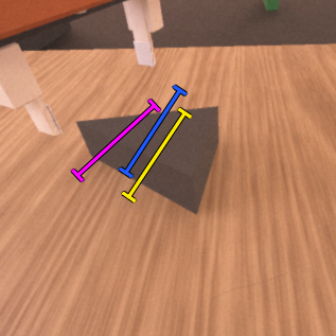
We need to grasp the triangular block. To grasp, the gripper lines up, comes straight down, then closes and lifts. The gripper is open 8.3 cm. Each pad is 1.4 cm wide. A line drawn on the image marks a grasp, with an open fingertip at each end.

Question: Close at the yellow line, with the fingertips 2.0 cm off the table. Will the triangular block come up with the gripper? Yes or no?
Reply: Yes
